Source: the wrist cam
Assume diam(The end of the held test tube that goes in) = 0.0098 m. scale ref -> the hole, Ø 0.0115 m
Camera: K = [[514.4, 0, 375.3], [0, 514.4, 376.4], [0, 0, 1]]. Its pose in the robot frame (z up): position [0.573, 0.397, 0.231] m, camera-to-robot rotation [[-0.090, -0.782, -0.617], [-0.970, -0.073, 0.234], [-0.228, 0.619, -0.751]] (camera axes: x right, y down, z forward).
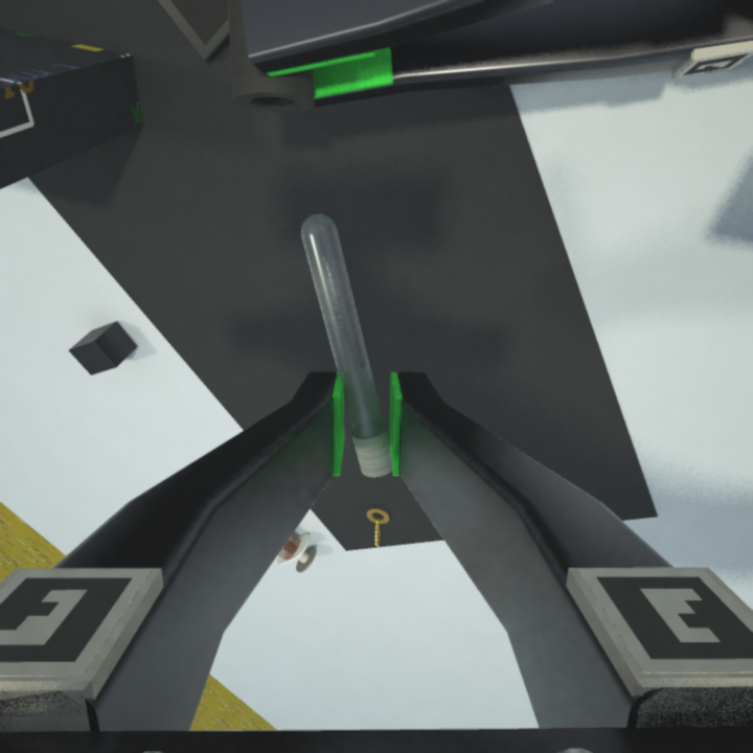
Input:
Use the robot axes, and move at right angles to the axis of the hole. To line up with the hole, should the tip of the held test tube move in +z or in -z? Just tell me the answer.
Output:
-z
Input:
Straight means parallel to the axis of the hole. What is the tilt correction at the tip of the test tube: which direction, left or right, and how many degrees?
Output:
Right, 14°
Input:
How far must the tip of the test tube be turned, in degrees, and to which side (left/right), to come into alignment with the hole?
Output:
14 degrees, right
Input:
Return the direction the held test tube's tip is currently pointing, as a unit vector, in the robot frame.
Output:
[0.95, 0.19, -0.23]
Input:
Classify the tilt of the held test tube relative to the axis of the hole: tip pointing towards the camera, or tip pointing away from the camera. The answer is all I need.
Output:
Towards
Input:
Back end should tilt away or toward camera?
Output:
toward
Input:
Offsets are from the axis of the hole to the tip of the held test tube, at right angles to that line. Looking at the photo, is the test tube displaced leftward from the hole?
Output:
No
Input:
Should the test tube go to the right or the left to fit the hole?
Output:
It should go to the left.
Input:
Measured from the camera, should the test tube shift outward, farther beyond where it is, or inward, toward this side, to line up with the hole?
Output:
Outward
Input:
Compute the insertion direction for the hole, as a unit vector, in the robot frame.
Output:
[0.92, 0.00, -0.40]
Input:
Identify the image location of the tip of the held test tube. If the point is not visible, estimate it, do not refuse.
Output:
(314, 215)
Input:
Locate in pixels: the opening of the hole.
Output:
(274, 103)
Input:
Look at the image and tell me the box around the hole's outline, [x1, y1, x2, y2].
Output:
[252, 97, 296, 108]
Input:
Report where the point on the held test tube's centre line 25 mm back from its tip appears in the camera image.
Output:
(337, 303)
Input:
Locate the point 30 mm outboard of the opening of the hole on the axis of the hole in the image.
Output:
(279, 221)
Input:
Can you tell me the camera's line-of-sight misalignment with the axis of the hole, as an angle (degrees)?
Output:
78
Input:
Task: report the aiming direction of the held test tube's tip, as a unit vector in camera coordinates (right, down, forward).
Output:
[-0.22, -0.90, -0.37]
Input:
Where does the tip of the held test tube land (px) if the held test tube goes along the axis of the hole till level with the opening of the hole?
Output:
(312, 98)
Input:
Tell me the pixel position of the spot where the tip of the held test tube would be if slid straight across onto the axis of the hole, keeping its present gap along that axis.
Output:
(278, 215)
